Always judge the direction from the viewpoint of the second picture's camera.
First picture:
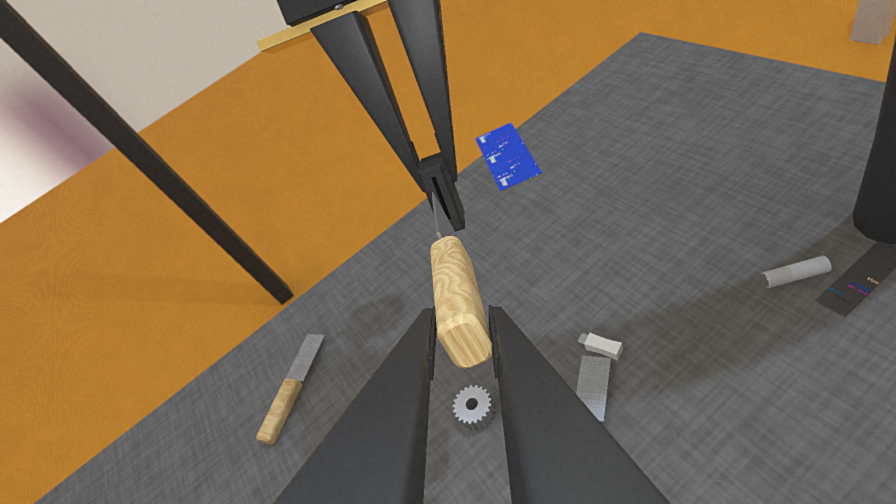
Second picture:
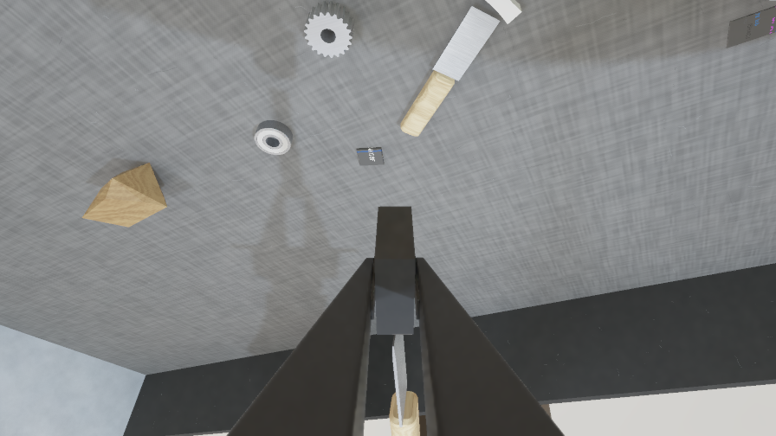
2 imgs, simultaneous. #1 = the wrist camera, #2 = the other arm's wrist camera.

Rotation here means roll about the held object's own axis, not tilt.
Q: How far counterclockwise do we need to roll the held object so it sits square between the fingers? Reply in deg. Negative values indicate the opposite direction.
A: 25
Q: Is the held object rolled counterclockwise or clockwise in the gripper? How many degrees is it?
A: clockwise, 25°
